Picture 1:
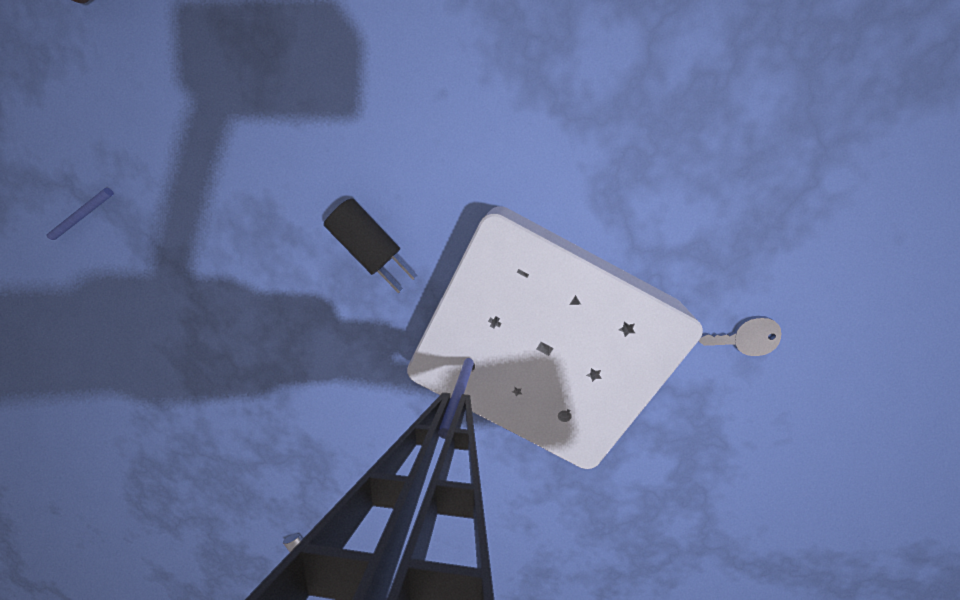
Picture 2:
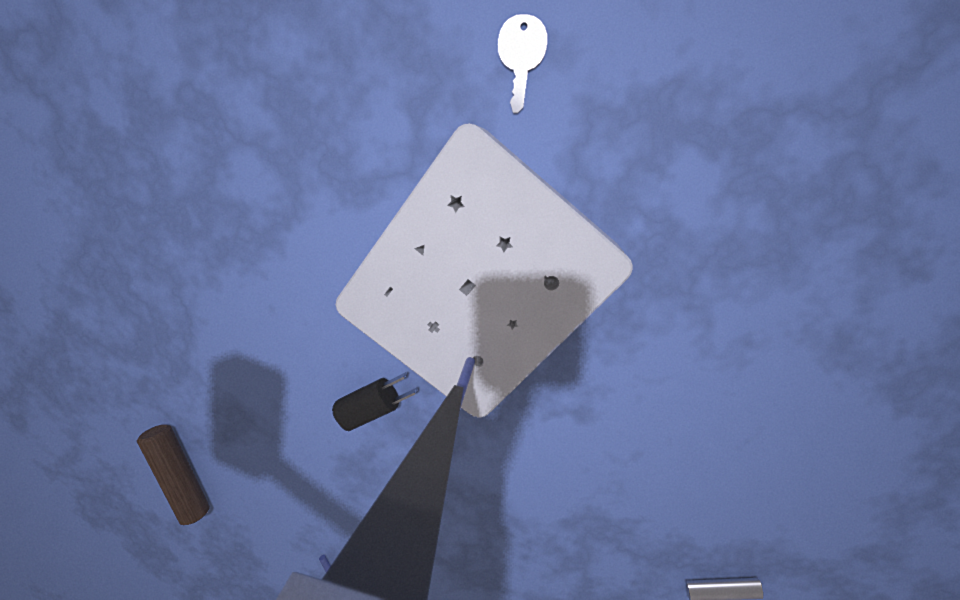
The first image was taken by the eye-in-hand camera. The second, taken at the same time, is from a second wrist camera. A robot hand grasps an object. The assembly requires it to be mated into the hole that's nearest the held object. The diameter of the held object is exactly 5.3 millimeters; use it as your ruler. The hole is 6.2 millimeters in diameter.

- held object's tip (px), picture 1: (468, 362)
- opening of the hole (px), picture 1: (469, 366)
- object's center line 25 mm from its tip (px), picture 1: (460, 386)
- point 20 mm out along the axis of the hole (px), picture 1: (463, 385)
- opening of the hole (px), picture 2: (477, 361)
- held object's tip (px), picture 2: (470, 361)
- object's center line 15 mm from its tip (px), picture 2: (465, 375)
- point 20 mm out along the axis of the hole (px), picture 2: (471, 380)
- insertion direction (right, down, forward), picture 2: [0.14, -0.34, 0.93]
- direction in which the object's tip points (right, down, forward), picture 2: [0.14, -0.33, 0.93]
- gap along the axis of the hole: 2 mm
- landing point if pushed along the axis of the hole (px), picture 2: (470, 359)
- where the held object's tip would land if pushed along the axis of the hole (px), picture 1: (469, 360)

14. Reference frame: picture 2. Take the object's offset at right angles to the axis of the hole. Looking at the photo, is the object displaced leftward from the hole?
Yes

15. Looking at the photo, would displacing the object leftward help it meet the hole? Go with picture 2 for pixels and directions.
No
